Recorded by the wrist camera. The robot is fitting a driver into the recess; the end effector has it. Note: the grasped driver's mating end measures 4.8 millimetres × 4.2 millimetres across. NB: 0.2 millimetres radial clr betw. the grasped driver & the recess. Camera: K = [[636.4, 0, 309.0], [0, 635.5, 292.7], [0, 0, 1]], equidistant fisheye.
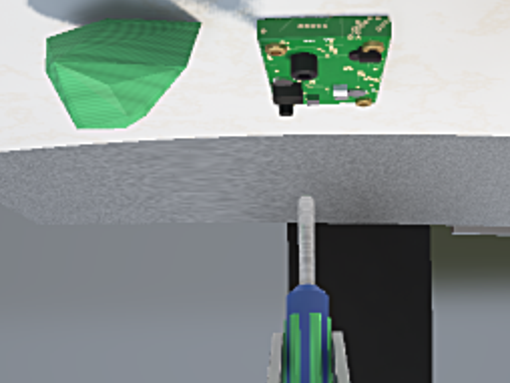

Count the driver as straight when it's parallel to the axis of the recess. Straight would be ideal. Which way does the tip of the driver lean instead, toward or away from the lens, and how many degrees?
Away from the lens, 19°

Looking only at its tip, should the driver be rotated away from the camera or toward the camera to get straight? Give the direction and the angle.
Toward the camera, 19°

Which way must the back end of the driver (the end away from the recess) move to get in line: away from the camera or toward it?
Away from the camera
